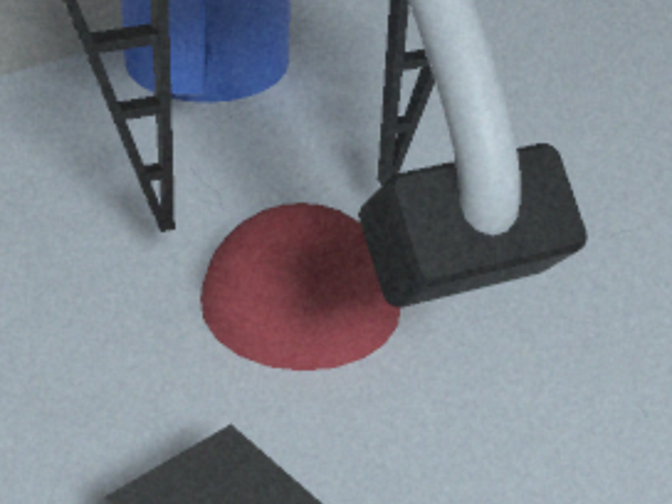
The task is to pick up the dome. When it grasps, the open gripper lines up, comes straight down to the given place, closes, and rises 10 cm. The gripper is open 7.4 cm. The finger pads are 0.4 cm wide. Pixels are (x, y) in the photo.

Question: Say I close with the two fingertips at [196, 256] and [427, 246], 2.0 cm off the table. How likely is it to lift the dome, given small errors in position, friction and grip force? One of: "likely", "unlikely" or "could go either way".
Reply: could go either way
